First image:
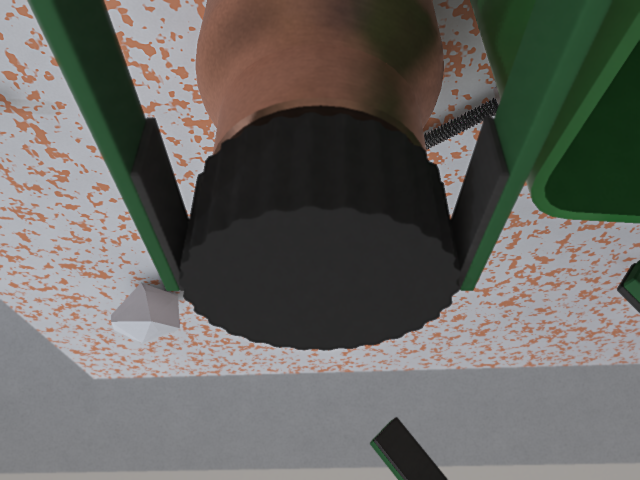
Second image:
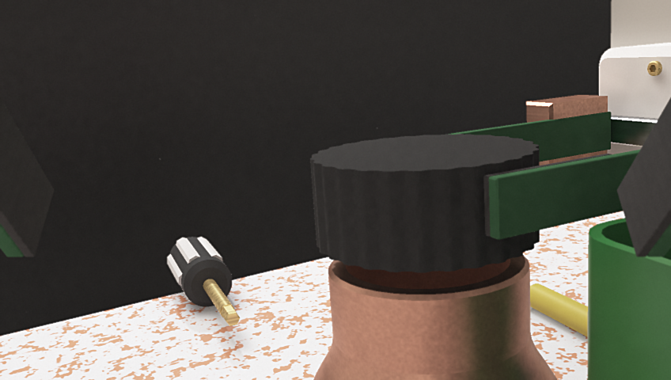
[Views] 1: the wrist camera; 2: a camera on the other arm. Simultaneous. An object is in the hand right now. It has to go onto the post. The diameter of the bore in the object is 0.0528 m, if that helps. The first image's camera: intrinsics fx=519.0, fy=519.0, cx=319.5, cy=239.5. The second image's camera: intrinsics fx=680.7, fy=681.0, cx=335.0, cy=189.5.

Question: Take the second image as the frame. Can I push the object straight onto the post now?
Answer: Yes. It's lined up and straight, so guide it straight on.
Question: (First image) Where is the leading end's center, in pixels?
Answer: [319, 208]
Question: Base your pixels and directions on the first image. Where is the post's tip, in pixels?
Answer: [319, 188]
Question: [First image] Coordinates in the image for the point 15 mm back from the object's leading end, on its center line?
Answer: [319, 262]
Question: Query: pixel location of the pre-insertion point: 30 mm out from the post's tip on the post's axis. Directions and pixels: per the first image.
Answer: [319, 297]
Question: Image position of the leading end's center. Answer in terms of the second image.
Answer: [425, 236]
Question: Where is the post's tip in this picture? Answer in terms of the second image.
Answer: [426, 260]
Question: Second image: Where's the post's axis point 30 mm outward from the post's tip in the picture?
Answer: [421, 147]
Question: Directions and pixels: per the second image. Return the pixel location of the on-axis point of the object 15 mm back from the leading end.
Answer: [423, 180]
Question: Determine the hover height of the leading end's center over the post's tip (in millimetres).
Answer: 6.4
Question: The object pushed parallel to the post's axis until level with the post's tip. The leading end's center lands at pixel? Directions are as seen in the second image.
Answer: [426, 260]
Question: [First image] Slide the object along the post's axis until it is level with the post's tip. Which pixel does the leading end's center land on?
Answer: [319, 187]
